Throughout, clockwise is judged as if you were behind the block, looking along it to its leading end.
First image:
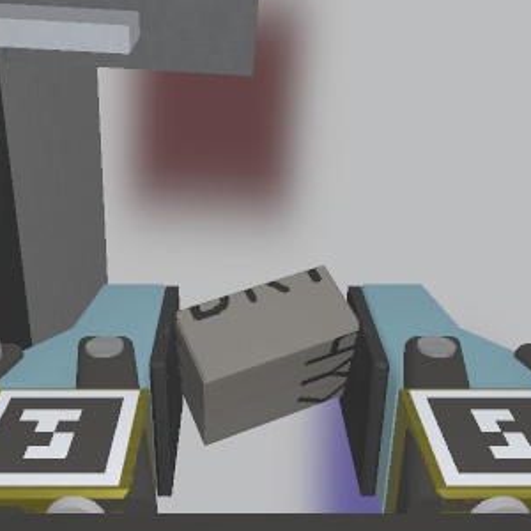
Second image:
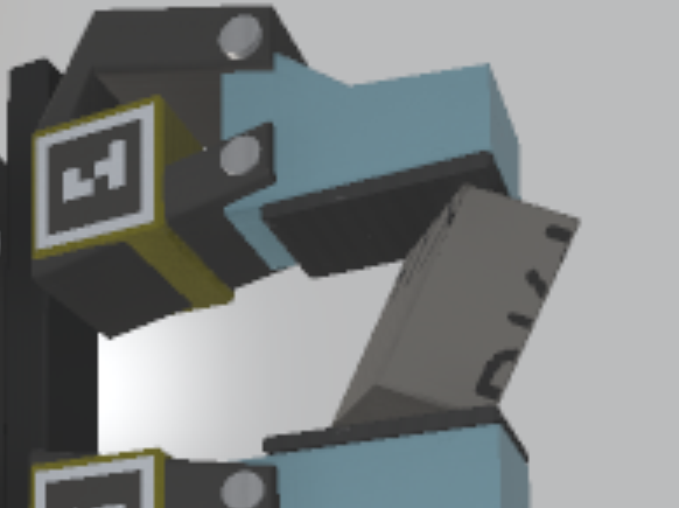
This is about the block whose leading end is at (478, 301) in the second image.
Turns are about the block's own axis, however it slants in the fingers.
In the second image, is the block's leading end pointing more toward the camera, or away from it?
Toward
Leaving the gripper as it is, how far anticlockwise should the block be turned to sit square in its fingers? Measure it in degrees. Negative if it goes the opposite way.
-23
